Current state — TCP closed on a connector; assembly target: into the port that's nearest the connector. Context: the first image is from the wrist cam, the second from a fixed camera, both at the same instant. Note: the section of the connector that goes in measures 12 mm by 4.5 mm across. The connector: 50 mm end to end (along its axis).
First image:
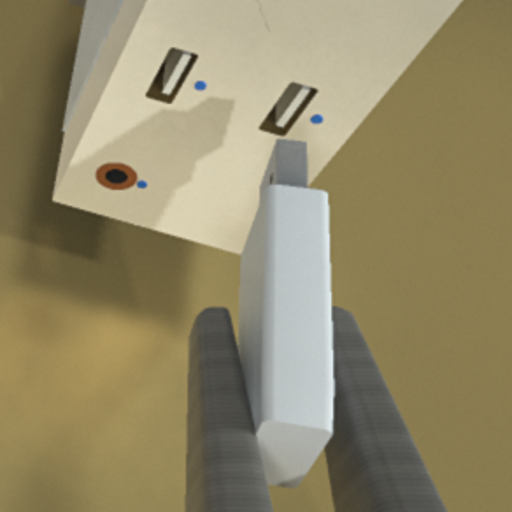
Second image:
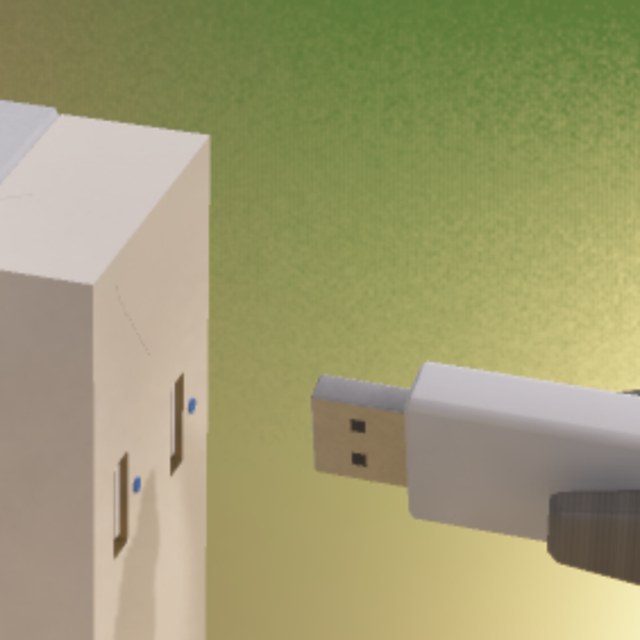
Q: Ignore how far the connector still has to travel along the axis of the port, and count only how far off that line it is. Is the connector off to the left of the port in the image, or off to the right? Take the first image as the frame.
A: It's off to the left.
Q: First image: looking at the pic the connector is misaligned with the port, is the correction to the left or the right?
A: to the right
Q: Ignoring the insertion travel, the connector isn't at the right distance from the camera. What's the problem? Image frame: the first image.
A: It's too close to the camera.
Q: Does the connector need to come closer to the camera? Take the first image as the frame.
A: No.
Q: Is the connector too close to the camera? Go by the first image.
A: Yes.
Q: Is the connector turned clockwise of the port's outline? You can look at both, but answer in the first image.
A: No.
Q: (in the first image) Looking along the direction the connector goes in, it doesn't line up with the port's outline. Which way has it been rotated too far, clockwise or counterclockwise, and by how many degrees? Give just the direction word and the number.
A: counterclockwise 13
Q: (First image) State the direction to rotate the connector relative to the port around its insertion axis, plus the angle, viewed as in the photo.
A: clockwise, 13°
